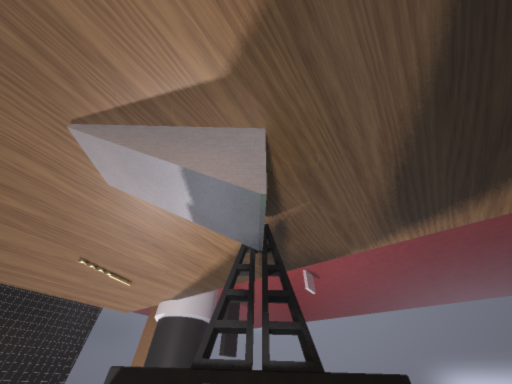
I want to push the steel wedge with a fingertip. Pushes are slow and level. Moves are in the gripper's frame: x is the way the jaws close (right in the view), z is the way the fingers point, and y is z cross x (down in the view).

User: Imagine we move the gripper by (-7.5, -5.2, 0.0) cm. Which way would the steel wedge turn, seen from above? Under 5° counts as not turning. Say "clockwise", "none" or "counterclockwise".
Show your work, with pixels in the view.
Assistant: The push goes from (259, 225) to (121, 167).
In the view, it goes mostly left.
The center of mass is at (196, 176). Projected to the push's height, it's at (200, 166).
The push's line passes below the center of mass.
Pushing left, below the center of mass, turns it clockwise.
Answer: clockwise
